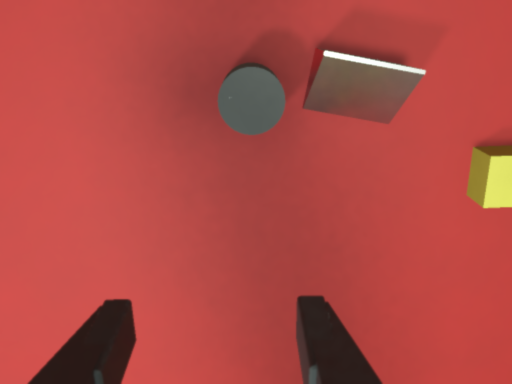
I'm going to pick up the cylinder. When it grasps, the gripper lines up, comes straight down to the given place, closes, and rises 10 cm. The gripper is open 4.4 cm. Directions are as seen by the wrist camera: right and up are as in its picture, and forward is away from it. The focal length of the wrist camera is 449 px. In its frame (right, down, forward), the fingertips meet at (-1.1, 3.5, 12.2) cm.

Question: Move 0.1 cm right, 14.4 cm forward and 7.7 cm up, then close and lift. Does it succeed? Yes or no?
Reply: No

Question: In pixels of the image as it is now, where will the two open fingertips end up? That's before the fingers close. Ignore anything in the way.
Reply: (202, 120) and (276, 119)

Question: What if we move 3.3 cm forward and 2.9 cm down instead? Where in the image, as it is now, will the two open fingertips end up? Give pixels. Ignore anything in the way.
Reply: (160, 376) and (287, 373)

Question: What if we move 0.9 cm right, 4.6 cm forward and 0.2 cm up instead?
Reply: (192, 281) and (309, 278)

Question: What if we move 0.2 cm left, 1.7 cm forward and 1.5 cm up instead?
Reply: (142, 255) and (284, 253)

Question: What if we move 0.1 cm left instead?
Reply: (130, 320) and (292, 317)

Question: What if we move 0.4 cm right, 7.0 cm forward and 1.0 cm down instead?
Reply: (188, 296) and (291, 294)

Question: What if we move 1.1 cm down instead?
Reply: (134, 361) and (296, 357)

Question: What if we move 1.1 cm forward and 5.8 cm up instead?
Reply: (144, 113) and (292, 111)
